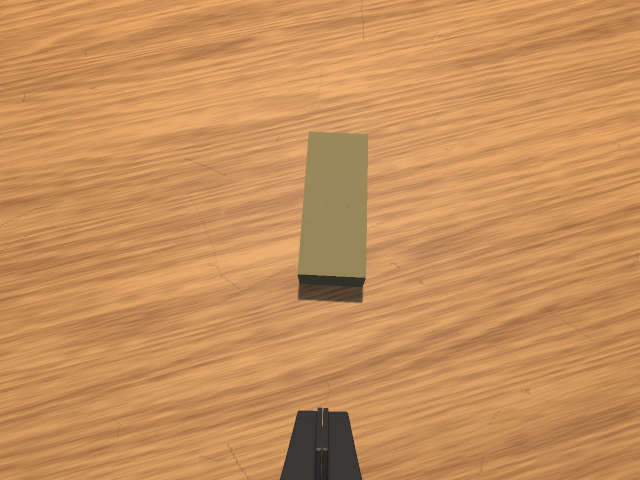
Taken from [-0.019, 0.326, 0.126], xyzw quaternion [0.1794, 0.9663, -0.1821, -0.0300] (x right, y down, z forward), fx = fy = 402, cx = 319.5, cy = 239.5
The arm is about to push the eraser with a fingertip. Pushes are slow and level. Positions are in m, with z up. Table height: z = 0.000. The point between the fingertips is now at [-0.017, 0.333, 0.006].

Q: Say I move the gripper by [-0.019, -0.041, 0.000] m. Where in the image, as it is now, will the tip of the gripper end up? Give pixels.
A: [331, 267]

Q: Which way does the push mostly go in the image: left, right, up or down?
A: up

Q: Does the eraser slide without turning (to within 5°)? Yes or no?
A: Yes
